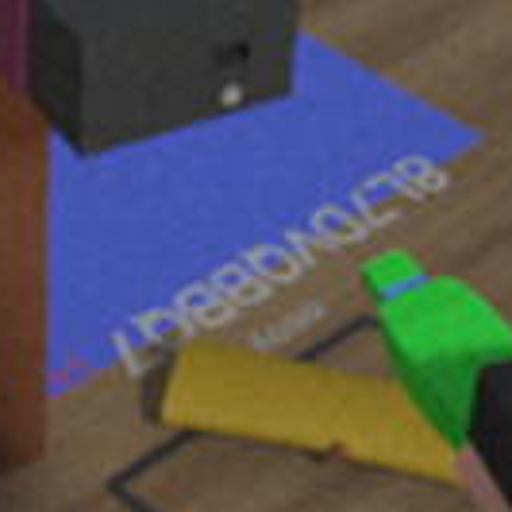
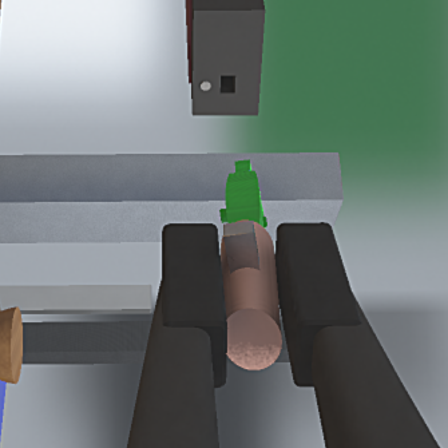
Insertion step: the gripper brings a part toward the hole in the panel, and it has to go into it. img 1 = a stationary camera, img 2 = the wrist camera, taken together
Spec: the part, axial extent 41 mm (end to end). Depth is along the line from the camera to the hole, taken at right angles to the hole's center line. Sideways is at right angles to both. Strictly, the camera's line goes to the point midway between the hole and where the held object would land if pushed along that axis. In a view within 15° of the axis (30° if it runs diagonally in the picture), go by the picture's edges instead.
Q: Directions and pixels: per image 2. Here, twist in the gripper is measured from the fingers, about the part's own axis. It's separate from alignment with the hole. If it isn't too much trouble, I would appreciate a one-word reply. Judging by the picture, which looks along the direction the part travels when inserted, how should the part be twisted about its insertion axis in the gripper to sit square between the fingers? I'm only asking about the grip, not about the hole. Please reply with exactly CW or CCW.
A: CW

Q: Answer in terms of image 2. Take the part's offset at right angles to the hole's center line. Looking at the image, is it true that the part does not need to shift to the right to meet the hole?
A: Yes

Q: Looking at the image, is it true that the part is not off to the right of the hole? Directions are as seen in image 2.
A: No

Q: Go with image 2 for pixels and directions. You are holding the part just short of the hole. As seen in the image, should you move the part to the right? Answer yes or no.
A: No

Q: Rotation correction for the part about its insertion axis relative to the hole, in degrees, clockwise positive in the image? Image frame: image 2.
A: +10

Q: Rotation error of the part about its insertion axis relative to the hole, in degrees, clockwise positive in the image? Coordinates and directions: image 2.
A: -10

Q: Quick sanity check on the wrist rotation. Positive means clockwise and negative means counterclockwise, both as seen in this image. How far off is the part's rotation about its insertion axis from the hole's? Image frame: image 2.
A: -10°

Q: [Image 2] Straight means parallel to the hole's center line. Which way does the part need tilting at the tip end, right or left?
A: Left

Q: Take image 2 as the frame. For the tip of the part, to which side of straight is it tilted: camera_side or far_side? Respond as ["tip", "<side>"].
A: ["tip", "far_side"]

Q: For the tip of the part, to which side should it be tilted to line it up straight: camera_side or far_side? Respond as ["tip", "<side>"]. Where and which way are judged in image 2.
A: ["tip", "camera_side"]

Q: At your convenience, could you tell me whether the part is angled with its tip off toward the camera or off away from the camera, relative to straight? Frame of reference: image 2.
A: Away

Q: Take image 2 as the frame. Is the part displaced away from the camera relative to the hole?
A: No
